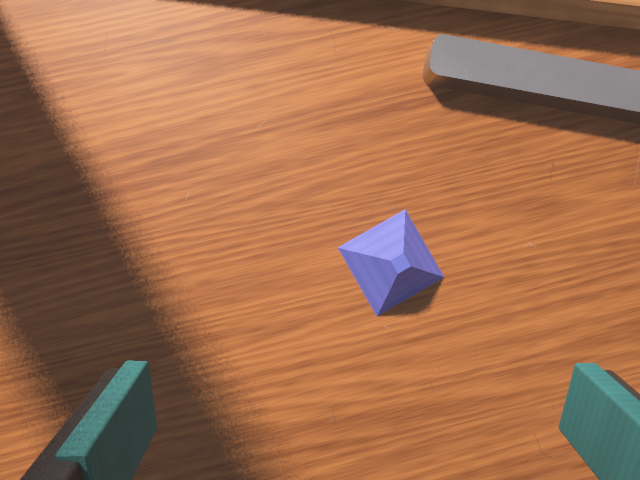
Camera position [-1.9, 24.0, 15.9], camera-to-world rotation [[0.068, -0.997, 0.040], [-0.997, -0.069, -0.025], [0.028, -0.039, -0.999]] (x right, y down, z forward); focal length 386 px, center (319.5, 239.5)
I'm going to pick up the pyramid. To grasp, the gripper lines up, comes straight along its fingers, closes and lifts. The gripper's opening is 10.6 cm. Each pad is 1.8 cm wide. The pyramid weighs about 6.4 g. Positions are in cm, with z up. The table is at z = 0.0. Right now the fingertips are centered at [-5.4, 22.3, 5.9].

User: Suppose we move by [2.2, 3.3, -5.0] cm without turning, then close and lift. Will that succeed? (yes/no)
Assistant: no
